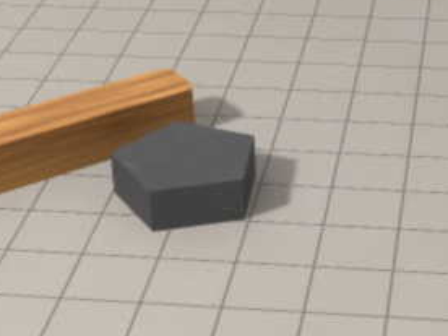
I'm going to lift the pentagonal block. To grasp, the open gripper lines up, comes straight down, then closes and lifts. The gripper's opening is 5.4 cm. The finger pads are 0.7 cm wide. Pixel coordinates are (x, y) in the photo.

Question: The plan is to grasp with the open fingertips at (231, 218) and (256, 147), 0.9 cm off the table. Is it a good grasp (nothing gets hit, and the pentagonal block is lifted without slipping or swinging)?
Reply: Yes.
